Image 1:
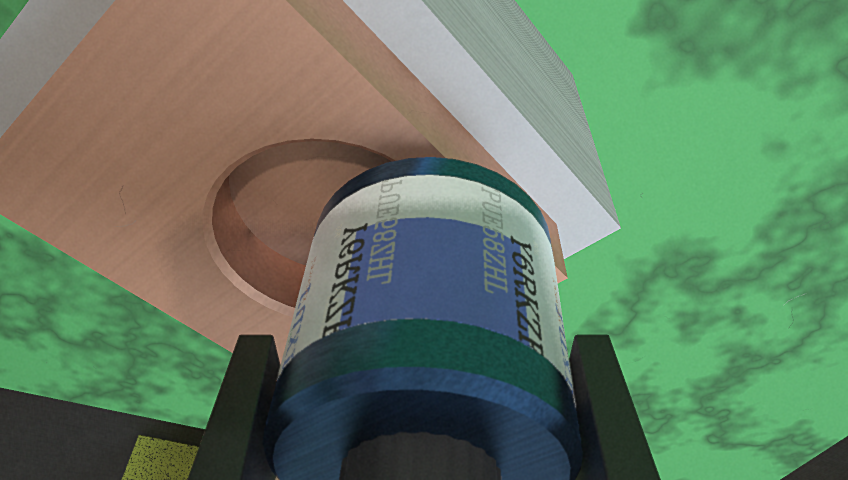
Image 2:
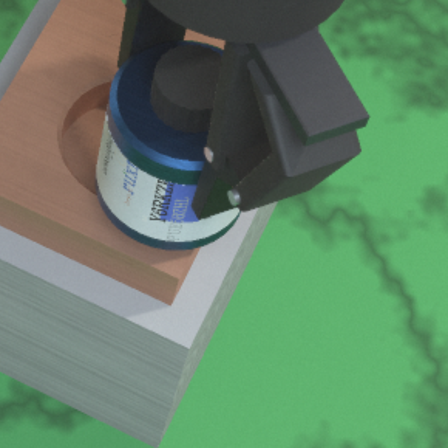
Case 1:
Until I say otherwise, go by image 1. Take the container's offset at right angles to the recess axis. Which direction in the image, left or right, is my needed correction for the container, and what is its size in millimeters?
Left, 21.5 mm
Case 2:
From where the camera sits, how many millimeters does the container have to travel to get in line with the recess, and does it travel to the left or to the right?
21.5 mm, to the left
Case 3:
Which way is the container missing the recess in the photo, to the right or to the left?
It's missing it to the right.
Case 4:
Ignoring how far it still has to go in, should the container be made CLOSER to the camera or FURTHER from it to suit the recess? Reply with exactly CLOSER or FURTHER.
FURTHER
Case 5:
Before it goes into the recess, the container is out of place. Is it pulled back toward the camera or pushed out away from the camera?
Pulled back
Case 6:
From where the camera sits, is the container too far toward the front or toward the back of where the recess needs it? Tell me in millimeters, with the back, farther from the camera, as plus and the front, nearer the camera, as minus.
-3.6 mm
